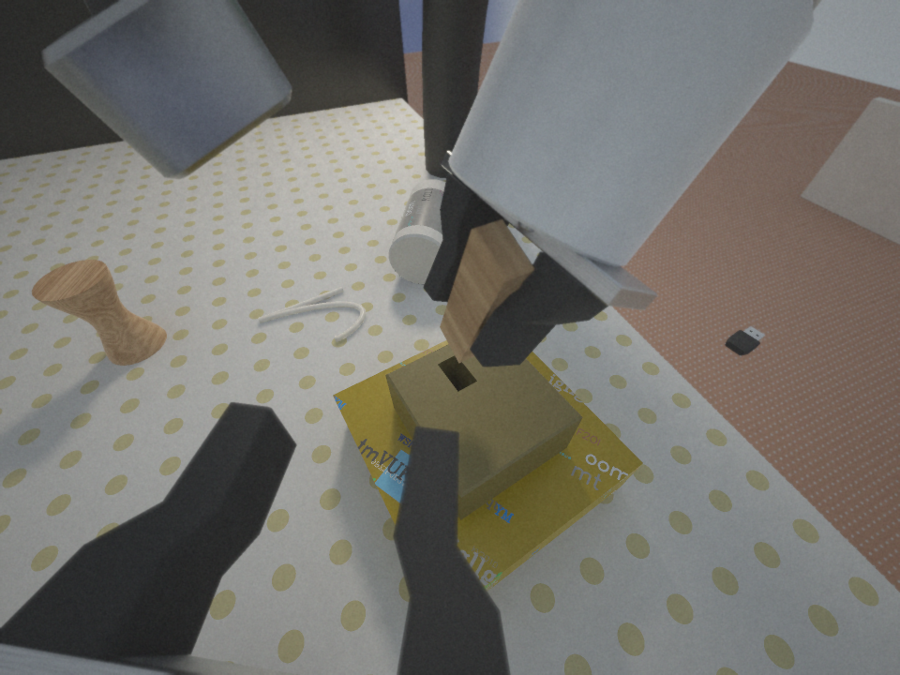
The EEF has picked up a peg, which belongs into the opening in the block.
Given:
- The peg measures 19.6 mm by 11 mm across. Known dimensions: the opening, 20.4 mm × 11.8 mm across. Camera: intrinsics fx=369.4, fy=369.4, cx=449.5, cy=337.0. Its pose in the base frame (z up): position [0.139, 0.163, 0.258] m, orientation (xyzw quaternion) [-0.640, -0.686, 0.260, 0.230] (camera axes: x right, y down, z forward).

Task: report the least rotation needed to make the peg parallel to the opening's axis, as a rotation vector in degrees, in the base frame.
[12, -16, 0]

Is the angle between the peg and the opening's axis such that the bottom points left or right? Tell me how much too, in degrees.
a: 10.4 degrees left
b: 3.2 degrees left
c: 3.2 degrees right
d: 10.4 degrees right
a

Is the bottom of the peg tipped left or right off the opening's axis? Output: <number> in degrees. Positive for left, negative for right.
10.4

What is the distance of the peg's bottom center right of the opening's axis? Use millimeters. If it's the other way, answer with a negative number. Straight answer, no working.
1

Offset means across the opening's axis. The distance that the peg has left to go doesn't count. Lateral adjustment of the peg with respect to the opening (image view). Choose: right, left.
Left

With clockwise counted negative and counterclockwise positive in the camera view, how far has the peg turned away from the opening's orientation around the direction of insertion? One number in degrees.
-3.0°

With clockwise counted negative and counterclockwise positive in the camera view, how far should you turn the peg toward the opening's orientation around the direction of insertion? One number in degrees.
+3.0°

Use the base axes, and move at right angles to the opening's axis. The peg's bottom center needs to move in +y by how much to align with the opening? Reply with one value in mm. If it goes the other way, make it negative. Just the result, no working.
-1

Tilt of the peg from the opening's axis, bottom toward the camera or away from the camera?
away

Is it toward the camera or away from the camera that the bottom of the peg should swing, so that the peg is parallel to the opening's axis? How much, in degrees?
17.2 degrees toward
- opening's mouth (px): (457, 372)
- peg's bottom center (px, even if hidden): (459, 341)
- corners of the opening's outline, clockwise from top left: (437, 364), (456, 354), (477, 381), (458, 391)
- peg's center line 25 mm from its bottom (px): (470, 317)
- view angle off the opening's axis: 35.2 degrees
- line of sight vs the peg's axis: 25.1 degrees
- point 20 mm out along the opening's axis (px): (457, 348)
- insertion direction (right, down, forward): [0.02, 0.65, 0.76]
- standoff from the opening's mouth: 27 mm
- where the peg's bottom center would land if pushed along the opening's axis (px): (459, 374)
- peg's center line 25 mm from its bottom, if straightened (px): (459, 302)
